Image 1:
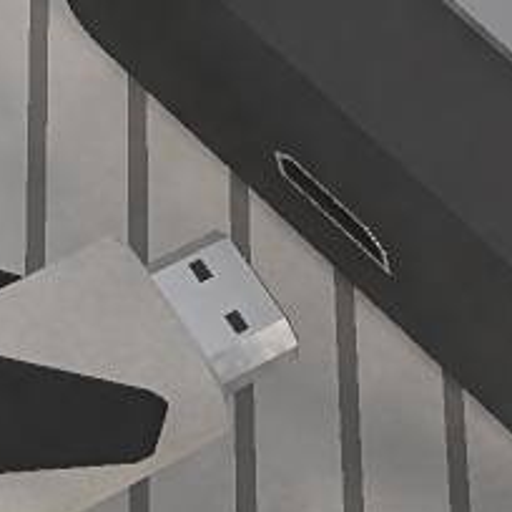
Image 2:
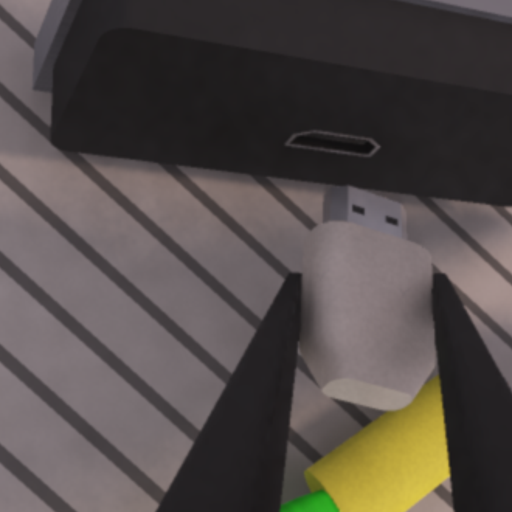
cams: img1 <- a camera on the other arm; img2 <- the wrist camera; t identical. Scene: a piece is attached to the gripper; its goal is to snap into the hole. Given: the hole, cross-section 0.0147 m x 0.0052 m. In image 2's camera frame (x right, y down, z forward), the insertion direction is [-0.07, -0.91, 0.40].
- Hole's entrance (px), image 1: [330, 206]
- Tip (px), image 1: [259, 287]
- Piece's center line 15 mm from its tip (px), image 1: [116, 361]
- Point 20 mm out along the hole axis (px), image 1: [174, 338]
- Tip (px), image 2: [368, 200]
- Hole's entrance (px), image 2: [335, 142]
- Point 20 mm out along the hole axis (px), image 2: [343, 254]
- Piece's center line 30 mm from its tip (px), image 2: [367, 368]
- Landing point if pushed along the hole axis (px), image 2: [362, 136]
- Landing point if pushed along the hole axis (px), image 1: [350, 210]
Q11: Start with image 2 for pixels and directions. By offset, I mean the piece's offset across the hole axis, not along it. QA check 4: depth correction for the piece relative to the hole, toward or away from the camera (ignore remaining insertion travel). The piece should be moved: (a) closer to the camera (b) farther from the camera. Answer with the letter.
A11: b
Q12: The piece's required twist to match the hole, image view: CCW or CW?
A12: CCW
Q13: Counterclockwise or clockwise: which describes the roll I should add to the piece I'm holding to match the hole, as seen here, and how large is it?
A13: Counterclockwise, 4°.
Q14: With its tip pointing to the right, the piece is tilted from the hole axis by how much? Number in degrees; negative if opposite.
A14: 4
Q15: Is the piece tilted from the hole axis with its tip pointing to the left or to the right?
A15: Right
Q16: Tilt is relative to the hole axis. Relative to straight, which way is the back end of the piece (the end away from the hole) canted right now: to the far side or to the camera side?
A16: Camera side
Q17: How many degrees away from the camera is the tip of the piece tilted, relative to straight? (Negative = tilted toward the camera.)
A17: 12°
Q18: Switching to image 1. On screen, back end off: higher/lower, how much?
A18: Higher, 12°
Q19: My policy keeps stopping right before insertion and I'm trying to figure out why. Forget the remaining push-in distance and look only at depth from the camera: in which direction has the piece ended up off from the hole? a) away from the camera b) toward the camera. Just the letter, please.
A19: b
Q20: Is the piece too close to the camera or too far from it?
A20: Too close
